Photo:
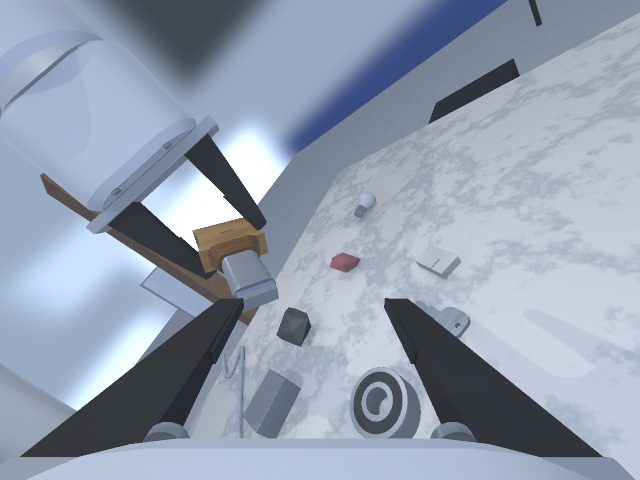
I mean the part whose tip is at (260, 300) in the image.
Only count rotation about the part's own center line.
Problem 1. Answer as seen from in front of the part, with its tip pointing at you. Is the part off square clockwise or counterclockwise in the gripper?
clockwise
